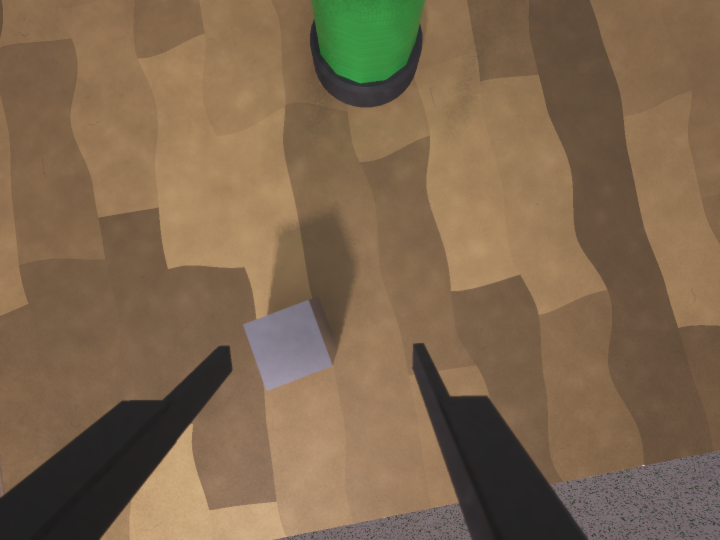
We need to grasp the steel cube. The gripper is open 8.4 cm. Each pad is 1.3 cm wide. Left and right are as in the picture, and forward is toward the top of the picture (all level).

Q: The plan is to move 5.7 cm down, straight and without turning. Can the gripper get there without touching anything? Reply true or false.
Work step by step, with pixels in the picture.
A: Path of the gripper's tip: (322, 356) to (333, 333)
Height above the table: 9.4 cm to 3.8 cm
After 4.8 cm, a finger hits the steel cube at (266, 345).
Answer: false

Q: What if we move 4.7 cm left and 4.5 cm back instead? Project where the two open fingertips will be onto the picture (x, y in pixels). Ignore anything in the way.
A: (125, 458) and (310, 456)

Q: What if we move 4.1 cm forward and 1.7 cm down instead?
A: (248, 270) and (405, 268)

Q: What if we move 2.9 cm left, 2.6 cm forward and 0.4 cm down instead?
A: (175, 300) and (350, 298)

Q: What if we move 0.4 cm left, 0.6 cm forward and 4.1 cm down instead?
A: (256, 329) and (391, 327)
